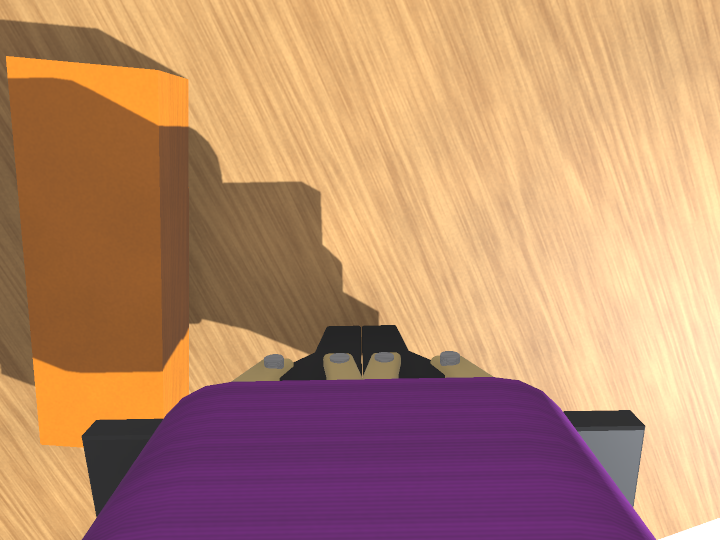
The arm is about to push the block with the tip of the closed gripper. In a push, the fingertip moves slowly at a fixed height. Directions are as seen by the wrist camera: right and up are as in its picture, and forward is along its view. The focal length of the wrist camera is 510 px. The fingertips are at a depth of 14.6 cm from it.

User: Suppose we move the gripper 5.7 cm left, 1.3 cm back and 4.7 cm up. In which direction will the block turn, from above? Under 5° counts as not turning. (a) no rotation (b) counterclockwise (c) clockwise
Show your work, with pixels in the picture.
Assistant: The push goes from (361, 348) to (142, 176).
In the picture, it goes mostly left.
The center of mass is at (113, 264). Projected to the push's height, it's at (122, 259).
The push's line passes above the center of mass.
Pushing left, above the center of mass, turns it counterclockwise.
Answer: b

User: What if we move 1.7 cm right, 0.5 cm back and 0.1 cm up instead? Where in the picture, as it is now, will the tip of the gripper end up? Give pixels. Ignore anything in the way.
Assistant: (423, 348)

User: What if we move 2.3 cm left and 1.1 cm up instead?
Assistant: (281, 308)

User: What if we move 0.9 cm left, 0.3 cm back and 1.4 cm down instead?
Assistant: (328, 400)

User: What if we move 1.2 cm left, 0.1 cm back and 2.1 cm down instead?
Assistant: (319, 424)

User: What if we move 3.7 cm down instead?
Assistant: (361, 477)
